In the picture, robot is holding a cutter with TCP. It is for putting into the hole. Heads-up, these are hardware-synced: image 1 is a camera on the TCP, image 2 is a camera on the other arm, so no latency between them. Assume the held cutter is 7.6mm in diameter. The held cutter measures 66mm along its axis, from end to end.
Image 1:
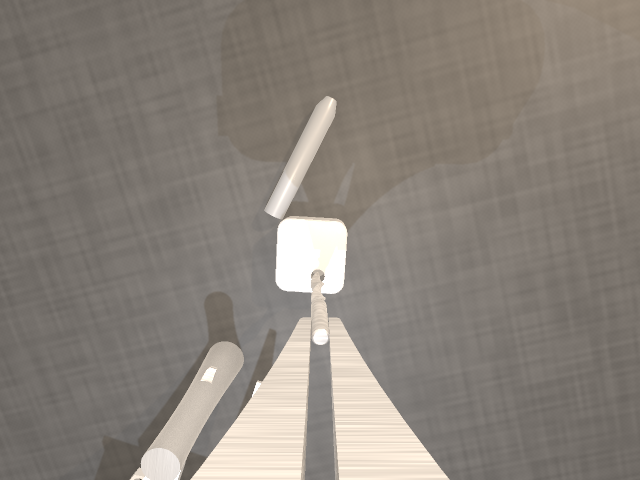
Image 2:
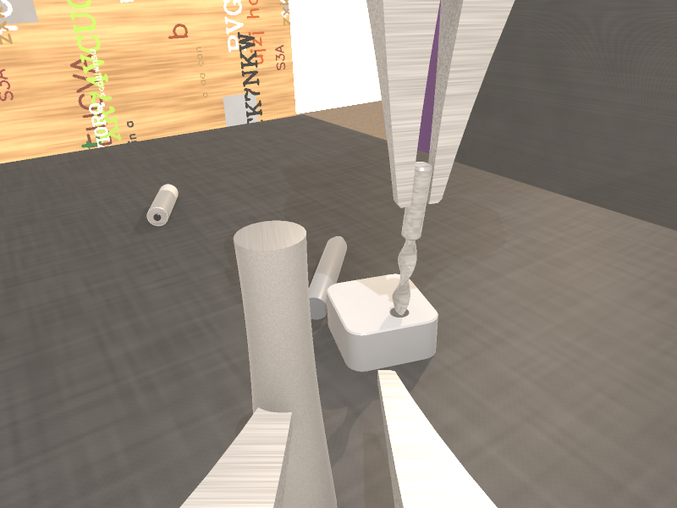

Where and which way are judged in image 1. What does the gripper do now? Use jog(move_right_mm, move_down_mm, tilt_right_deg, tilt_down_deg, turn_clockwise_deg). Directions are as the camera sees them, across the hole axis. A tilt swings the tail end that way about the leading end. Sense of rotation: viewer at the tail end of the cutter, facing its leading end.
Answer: jog(0.4, -0.5, -3, -7, 0)
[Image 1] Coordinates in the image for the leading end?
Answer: (317, 277)
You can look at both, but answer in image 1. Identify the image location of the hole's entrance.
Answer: (317, 276)
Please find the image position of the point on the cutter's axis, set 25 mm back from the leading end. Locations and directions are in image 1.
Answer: (318, 295)
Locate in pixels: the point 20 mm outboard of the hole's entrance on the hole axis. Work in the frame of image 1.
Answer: (316, 285)
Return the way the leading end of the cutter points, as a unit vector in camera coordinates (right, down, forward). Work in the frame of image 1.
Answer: [-0.03, -0.27, 0.96]
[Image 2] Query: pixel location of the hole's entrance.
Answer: (399, 312)
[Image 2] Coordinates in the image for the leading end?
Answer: (399, 309)
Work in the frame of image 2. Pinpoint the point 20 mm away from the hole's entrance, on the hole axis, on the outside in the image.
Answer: (400, 271)
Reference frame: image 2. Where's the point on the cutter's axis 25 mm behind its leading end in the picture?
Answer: (406, 260)
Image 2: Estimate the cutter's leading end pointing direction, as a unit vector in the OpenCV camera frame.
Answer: [-0.06, 0.84, 0.53]
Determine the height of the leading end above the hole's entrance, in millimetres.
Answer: 1.6 mm
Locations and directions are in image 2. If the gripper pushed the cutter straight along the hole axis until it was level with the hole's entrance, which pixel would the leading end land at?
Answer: (398, 312)
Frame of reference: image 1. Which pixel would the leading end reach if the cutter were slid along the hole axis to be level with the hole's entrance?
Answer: (317, 276)
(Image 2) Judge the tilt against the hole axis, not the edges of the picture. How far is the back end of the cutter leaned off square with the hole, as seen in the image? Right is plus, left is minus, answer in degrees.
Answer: 6°
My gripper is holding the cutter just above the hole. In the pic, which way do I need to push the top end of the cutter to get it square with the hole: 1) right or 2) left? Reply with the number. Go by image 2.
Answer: 2
